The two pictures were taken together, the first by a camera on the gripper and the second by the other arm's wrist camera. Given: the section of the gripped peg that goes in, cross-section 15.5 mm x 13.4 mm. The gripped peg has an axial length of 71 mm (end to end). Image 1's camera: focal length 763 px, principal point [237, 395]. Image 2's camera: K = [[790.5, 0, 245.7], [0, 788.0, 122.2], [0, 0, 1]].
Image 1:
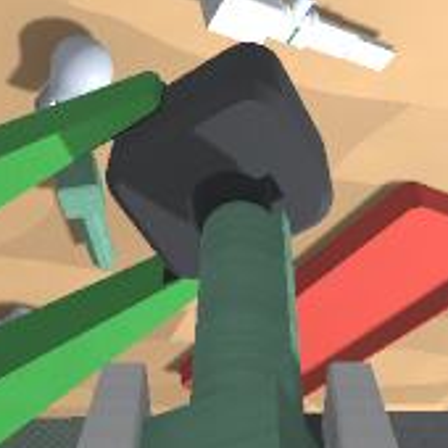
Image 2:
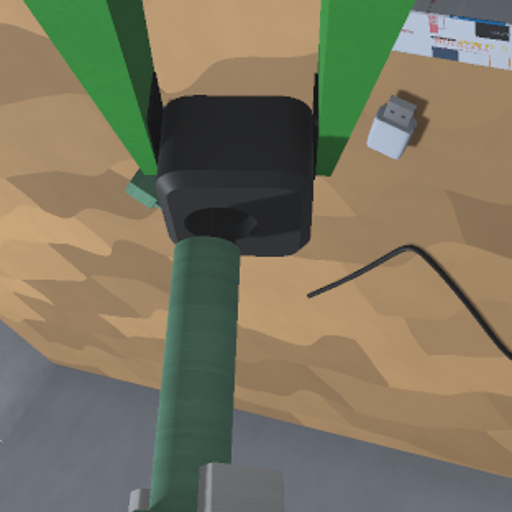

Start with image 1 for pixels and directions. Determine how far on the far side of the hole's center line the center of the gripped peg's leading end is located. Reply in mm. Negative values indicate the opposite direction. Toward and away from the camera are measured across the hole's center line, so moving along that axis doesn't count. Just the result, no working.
1.8
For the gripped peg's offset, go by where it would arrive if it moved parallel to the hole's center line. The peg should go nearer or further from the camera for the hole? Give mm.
Nearer, 1.8 mm.
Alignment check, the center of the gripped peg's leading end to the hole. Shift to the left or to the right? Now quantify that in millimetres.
1.8 mm left
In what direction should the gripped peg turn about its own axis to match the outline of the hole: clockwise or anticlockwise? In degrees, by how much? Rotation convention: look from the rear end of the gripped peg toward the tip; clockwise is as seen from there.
5 degrees anticlockwise
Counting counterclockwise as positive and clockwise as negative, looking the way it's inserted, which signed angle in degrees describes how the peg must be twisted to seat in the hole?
5°
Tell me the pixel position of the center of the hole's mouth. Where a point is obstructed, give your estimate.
[230, 209]
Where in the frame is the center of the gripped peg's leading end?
[240, 235]
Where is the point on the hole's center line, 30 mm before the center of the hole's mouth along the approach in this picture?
[228, 310]
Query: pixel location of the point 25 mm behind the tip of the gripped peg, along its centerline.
[239, 323]
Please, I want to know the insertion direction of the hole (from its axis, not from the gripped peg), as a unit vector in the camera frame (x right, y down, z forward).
[0.00, -0.69, 0.72]
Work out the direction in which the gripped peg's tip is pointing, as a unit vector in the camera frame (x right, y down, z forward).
[0.01, -0.70, 0.72]
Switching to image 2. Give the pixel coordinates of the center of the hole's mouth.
[220, 224]
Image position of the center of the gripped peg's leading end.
[207, 251]
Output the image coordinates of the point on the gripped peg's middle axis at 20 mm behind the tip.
[200, 348]
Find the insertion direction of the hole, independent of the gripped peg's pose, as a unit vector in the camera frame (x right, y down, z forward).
[0.03, -0.83, 0.56]
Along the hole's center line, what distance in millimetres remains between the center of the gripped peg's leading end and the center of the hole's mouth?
5.6 mm
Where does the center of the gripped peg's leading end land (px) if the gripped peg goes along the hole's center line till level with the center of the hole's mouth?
[209, 226]
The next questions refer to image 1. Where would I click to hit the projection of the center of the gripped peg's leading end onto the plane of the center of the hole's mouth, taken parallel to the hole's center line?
[240, 218]
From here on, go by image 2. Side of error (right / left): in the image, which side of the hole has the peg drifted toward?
Left
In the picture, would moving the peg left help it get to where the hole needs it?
No
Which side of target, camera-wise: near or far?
Far.
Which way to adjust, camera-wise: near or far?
Near.
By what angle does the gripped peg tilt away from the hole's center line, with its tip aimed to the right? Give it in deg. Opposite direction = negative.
0
